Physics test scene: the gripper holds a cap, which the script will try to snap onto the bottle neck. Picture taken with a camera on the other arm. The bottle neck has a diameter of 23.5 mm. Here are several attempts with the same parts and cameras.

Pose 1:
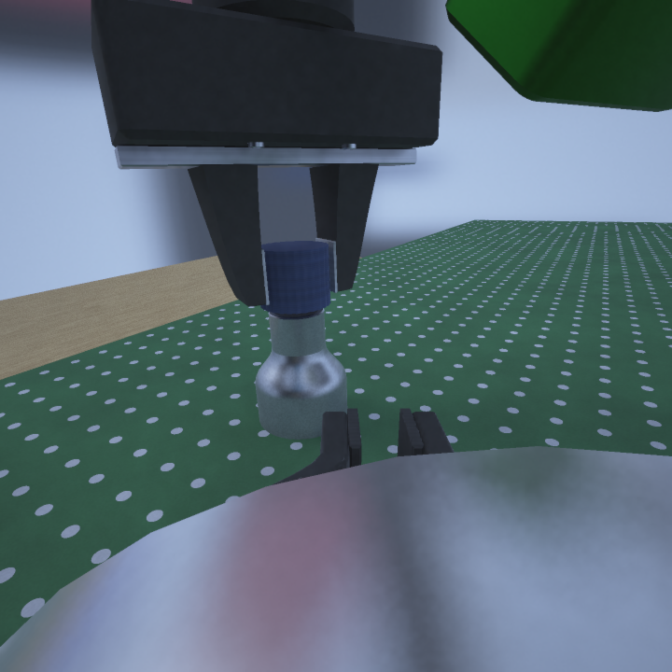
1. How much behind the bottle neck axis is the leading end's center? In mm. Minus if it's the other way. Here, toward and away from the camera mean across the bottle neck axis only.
0
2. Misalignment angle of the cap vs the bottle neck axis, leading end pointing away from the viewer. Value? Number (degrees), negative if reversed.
0
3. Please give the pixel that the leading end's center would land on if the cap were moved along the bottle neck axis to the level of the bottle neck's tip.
(296, 309)
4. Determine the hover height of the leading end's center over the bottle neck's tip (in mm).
3 mm

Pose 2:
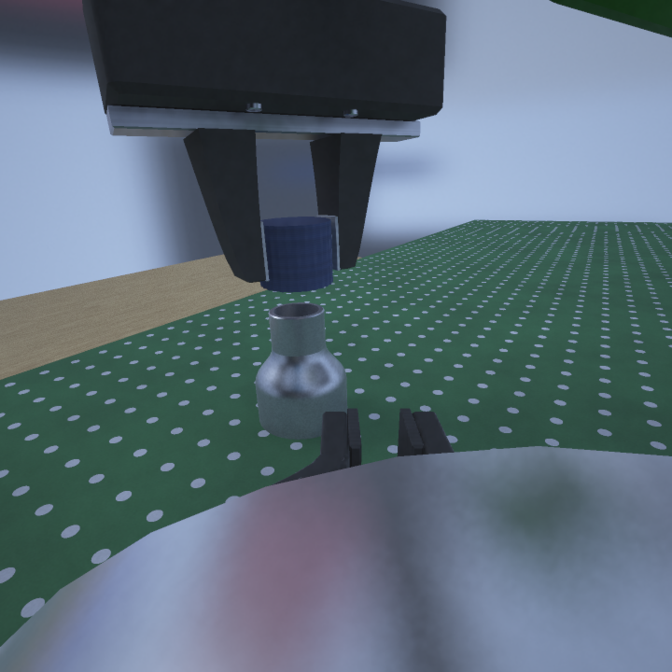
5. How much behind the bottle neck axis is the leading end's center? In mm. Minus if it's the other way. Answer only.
-3
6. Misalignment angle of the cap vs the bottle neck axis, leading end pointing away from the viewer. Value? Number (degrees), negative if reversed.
2
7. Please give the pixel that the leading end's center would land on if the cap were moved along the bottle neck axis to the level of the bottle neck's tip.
(299, 311)
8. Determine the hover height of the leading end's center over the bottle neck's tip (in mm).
13 mm

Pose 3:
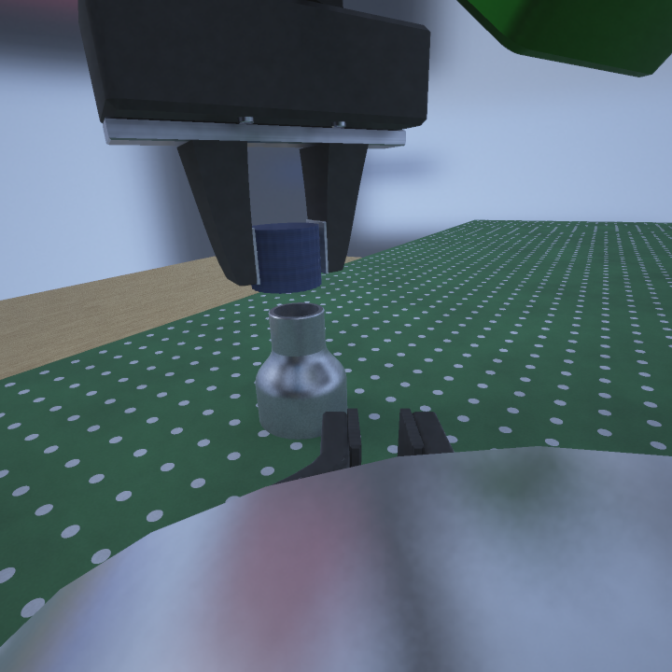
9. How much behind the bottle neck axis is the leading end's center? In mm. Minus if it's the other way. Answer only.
3
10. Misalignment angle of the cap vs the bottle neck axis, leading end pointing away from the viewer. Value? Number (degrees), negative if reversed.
0
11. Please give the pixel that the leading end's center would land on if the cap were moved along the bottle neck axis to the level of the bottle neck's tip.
(288, 308)
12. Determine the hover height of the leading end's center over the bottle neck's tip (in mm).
10 mm

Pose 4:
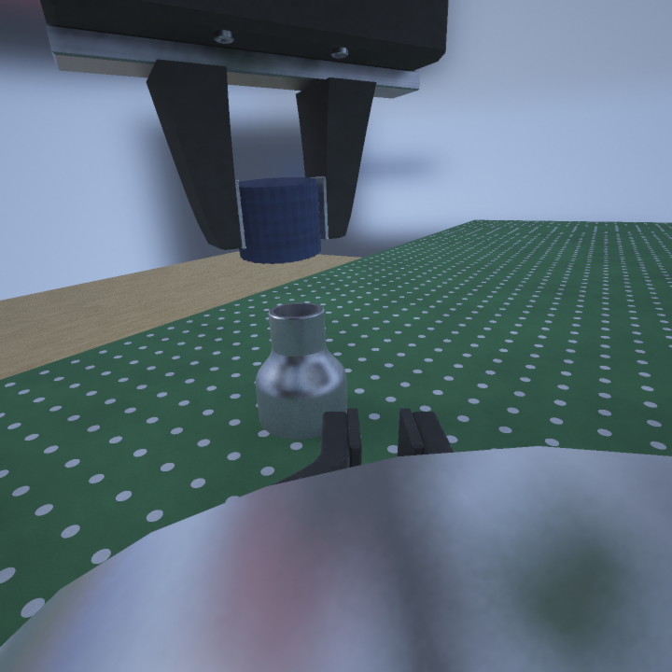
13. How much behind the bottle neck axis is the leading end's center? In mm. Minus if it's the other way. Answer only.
-15
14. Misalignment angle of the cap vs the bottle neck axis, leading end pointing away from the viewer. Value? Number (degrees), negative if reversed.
6
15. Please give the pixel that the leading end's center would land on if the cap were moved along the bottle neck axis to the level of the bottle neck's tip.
(286, 321)
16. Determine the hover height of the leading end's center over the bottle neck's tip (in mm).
27 mm

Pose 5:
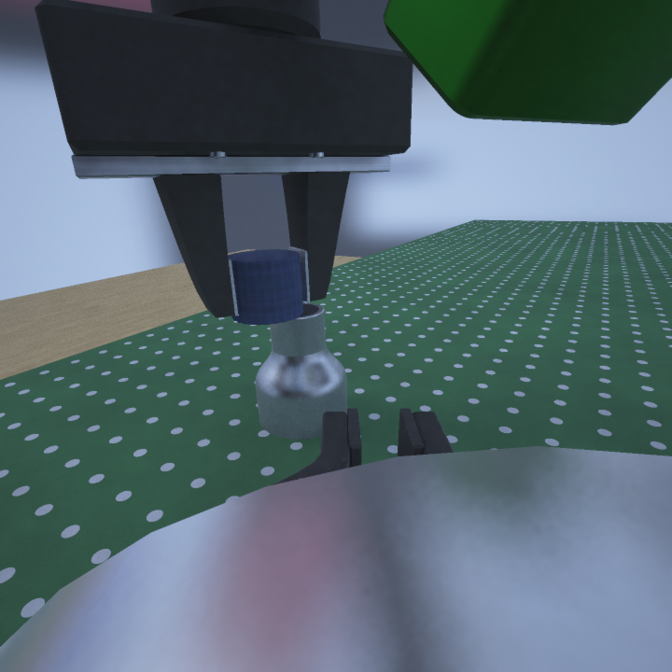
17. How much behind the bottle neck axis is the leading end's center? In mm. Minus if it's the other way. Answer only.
-3
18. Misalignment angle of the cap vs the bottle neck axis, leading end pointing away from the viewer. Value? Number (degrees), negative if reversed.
0
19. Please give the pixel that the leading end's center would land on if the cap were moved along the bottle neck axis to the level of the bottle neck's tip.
(268, 313)
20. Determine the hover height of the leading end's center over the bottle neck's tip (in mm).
0 mm

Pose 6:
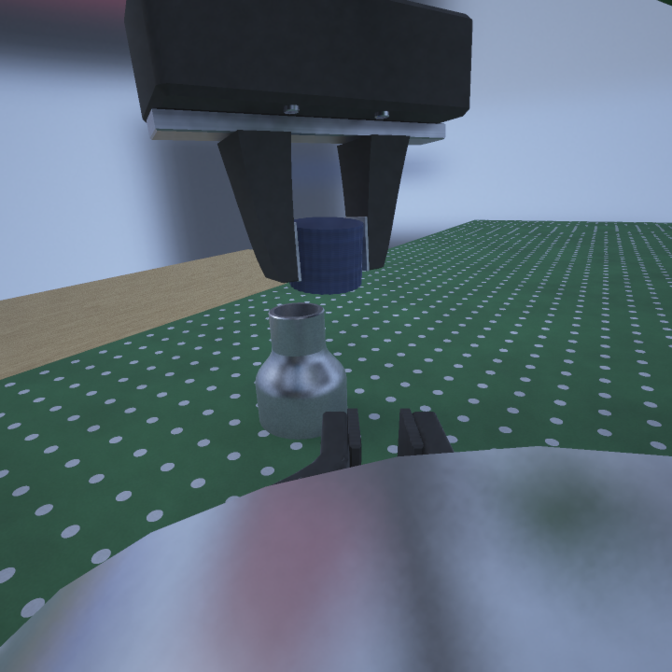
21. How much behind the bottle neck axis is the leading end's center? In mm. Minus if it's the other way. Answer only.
-3
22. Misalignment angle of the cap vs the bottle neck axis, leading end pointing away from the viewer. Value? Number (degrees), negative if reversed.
4
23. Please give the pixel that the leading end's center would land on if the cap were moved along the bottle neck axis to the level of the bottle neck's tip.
(326, 310)
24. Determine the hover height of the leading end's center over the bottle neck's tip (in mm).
12 mm

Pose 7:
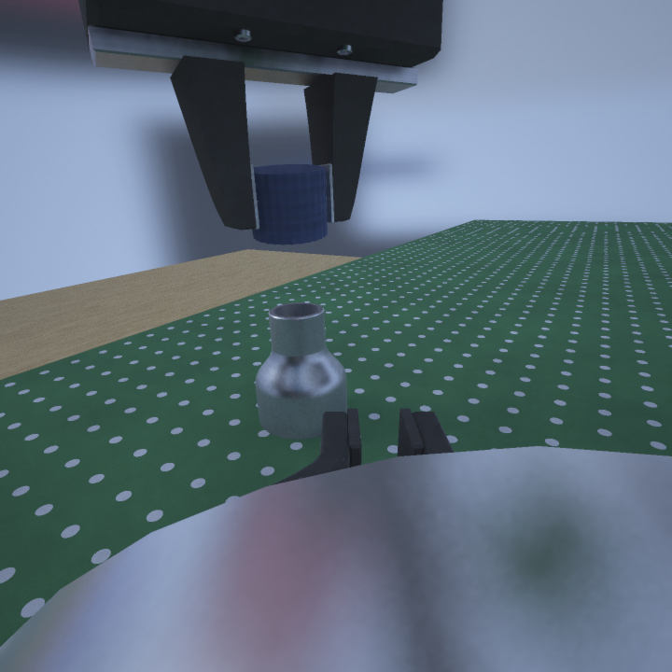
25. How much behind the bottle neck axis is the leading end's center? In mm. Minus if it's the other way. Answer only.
0
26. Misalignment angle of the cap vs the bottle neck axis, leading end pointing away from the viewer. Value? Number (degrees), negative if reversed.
9
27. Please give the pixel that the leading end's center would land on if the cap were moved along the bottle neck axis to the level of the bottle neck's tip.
(296, 310)
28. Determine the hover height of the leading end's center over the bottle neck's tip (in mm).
31 mm

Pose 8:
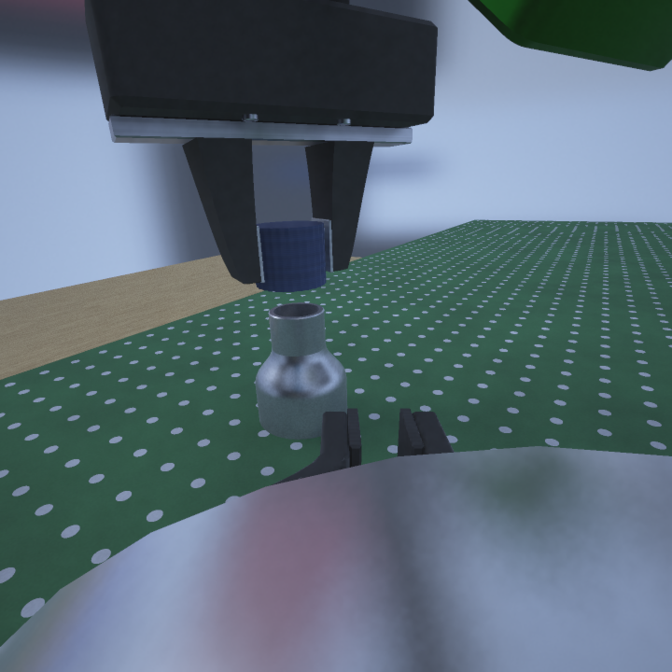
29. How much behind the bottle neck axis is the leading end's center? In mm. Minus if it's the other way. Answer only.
3
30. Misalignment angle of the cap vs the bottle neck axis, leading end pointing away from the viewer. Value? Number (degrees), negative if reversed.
0
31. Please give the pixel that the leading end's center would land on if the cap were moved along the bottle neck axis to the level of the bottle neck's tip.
(293, 308)
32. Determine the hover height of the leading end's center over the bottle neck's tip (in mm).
11 mm
